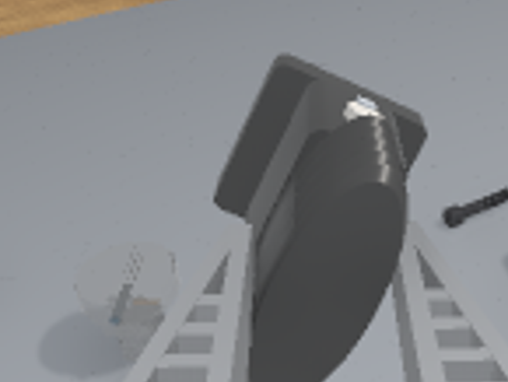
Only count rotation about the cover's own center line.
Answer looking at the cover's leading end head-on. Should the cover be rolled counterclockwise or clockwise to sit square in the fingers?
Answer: clockwise
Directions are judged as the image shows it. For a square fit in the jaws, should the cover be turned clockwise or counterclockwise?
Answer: counterclockwise
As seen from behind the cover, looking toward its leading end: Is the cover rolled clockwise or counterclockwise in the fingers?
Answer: clockwise
